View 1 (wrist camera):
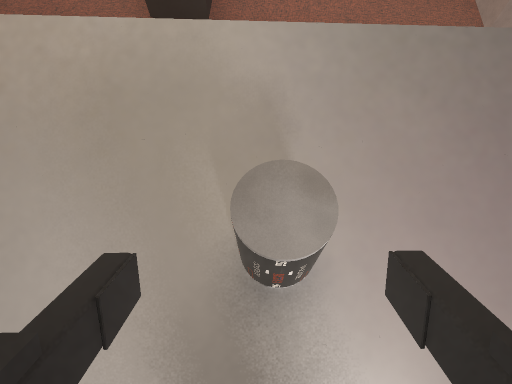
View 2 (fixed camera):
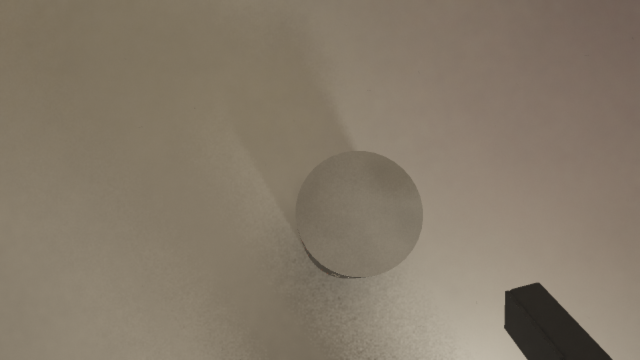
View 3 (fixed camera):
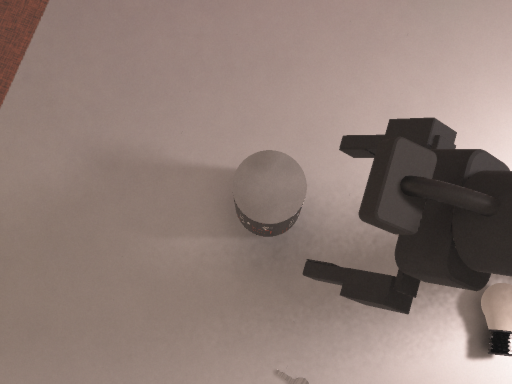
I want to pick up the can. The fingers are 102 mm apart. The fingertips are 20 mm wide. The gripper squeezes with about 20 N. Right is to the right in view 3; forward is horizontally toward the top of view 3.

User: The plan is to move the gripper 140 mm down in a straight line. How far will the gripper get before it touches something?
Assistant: All the way
